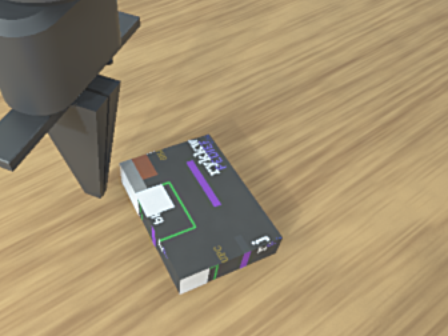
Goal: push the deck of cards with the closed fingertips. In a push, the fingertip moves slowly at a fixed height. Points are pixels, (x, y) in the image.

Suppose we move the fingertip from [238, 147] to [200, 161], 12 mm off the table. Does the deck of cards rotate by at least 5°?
Yes.

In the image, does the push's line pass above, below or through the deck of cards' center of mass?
Above it

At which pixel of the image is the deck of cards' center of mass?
[195, 207]

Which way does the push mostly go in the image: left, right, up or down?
left
